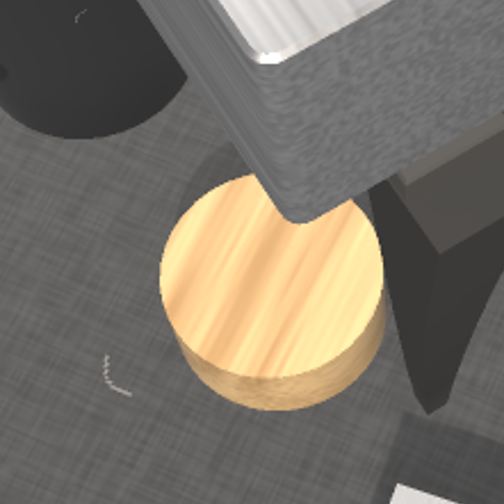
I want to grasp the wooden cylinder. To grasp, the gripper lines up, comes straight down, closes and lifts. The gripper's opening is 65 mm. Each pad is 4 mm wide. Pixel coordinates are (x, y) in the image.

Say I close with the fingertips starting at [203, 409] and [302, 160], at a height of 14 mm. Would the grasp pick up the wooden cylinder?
Yes
